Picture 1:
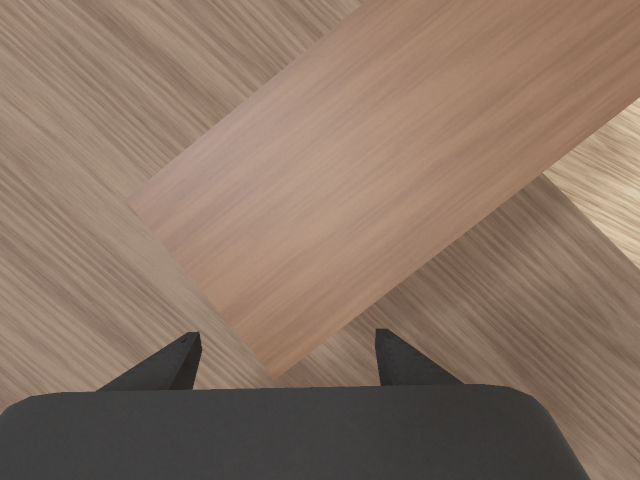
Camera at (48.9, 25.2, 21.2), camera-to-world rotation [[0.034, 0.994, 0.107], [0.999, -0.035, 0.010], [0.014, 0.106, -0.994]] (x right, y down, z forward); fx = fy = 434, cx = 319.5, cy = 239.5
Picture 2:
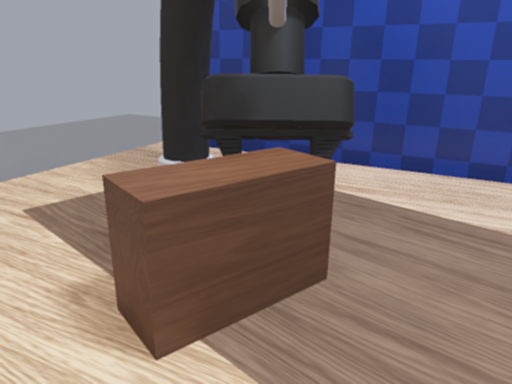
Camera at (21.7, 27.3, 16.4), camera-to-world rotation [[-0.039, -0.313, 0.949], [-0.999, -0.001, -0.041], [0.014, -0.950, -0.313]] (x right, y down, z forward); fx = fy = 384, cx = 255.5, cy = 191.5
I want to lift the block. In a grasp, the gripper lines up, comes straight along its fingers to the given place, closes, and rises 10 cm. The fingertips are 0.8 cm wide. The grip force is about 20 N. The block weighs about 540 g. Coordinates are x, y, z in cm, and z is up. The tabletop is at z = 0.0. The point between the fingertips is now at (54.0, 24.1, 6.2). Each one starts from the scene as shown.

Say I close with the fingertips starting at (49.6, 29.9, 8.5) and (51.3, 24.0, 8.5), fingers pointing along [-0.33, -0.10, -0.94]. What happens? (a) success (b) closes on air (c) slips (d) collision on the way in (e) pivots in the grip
d

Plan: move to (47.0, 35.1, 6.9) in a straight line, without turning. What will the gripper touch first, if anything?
The block

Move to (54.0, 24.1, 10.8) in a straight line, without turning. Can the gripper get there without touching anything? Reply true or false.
true

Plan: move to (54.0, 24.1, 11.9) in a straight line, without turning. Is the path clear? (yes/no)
yes
